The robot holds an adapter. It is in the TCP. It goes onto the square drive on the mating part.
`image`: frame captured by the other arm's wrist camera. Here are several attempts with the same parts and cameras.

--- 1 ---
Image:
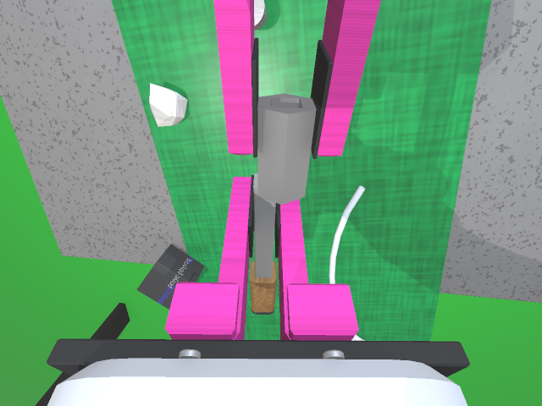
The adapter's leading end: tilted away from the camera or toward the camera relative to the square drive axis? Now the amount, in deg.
5 deg toward
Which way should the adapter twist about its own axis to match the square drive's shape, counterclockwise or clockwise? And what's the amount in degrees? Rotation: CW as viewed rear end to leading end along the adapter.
0 deg
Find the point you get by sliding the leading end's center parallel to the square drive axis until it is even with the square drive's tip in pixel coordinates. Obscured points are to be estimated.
(280, 191)

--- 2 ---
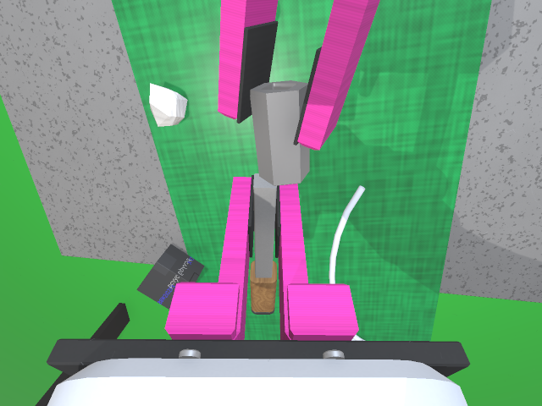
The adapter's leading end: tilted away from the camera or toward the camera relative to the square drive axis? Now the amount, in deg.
9 deg toward
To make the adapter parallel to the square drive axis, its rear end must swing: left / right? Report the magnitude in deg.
6 deg right
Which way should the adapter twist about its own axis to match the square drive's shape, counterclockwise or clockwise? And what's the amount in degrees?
26 deg counterclockwise
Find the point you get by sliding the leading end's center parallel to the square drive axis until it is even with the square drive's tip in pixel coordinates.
(284, 180)

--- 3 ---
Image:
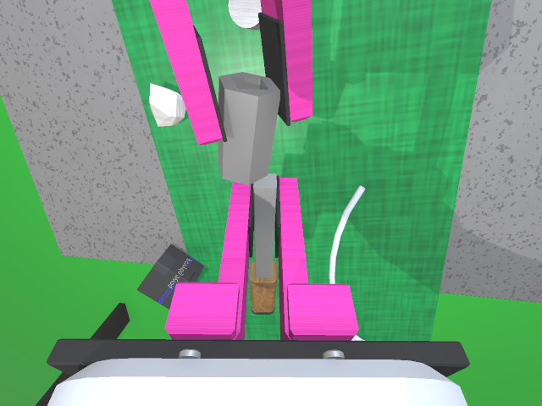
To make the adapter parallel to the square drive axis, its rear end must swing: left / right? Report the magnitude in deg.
6 deg left
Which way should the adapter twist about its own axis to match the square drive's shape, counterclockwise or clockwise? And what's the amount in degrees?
17 deg clockwise
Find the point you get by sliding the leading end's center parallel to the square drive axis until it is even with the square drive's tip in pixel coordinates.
(243, 180)

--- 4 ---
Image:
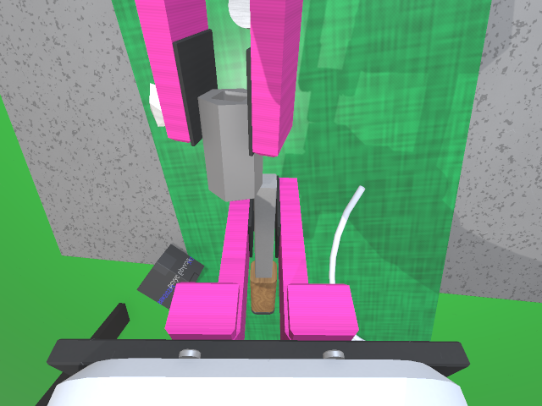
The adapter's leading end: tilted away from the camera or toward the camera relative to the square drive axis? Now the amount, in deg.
6 deg toward
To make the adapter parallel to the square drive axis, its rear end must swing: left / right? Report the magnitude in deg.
1 deg left
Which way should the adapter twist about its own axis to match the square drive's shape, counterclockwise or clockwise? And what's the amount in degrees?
16 deg counterclockwise
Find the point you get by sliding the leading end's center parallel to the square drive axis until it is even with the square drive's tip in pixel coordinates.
(236, 193)

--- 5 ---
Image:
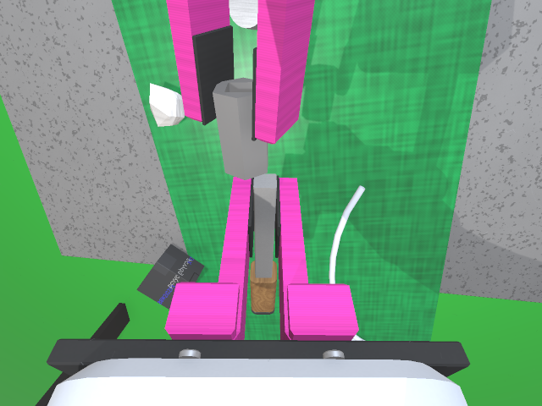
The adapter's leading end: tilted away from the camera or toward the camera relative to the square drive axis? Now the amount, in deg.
1 deg toward
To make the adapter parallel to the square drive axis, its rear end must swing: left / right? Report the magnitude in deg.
2 deg right
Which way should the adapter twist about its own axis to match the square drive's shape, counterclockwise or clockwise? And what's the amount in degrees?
2 deg counterclockwise
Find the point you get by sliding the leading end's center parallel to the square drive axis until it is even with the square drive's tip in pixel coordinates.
(247, 168)

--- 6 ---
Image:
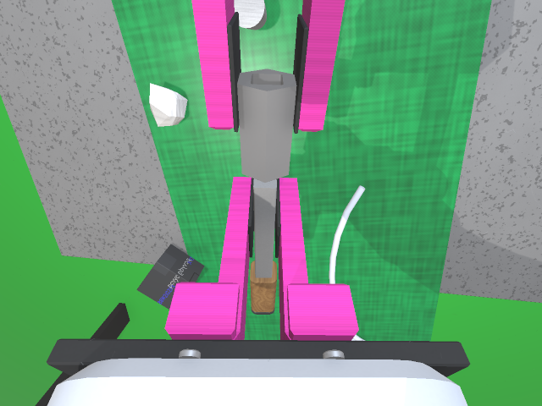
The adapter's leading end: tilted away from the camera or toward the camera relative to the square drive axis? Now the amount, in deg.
0 deg
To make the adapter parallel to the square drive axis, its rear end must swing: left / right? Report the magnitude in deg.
0 deg
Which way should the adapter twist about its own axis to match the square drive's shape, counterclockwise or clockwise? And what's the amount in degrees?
0 deg
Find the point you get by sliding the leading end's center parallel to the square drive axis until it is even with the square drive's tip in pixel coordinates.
(265, 180)

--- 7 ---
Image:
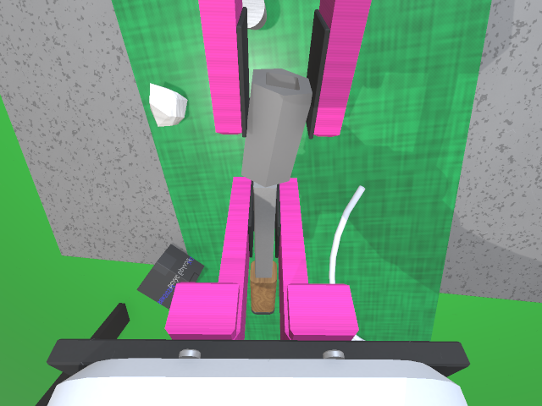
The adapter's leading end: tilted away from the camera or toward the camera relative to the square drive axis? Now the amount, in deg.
2 deg away
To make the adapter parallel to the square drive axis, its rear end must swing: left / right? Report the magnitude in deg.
8 deg left
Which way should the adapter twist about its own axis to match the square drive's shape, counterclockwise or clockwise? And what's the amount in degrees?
0 deg
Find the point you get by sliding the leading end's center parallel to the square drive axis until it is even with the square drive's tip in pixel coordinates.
(265, 187)

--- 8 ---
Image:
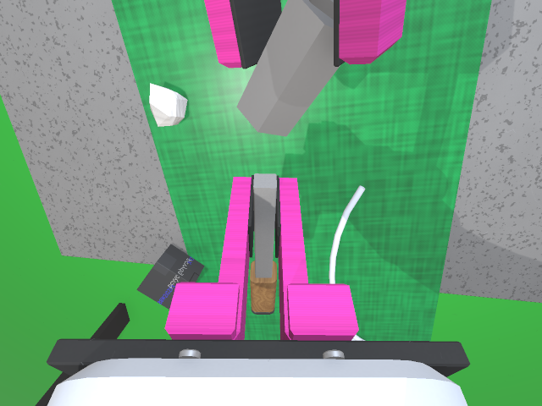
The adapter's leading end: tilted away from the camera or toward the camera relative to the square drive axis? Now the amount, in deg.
16 deg away
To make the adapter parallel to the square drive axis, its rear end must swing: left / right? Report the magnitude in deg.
25 deg left
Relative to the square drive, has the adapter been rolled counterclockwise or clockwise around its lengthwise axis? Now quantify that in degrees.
12 deg clockwise
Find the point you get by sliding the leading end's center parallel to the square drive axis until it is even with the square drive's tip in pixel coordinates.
(264, 188)
